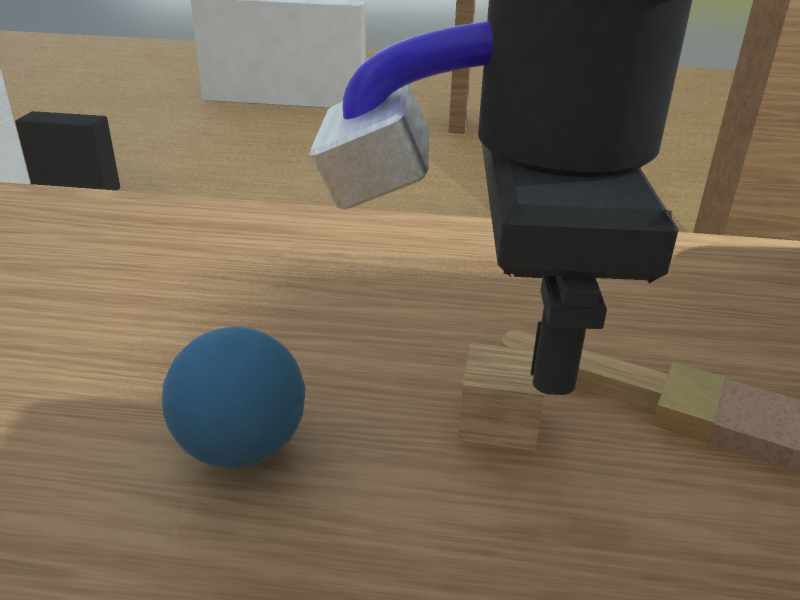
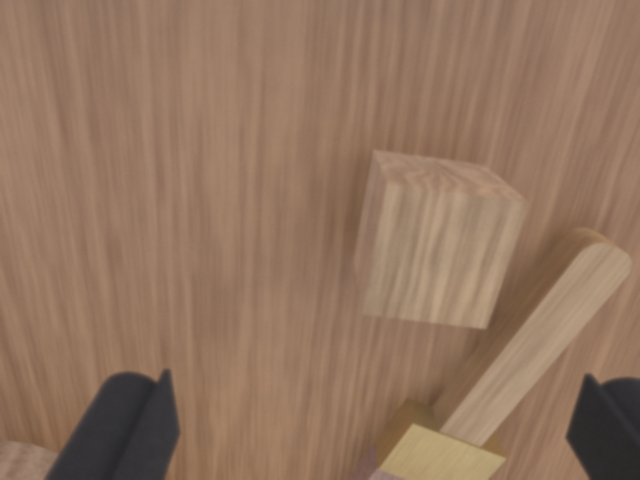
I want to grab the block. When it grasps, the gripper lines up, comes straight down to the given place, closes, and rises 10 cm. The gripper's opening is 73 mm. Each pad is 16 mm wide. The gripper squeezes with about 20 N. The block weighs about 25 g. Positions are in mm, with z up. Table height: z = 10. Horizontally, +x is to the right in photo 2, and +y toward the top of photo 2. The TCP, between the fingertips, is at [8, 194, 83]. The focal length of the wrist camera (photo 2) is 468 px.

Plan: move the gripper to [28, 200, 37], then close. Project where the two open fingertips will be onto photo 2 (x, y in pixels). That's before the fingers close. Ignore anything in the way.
[296, 258] and [569, 261]

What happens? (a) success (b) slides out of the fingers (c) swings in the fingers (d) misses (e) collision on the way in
a
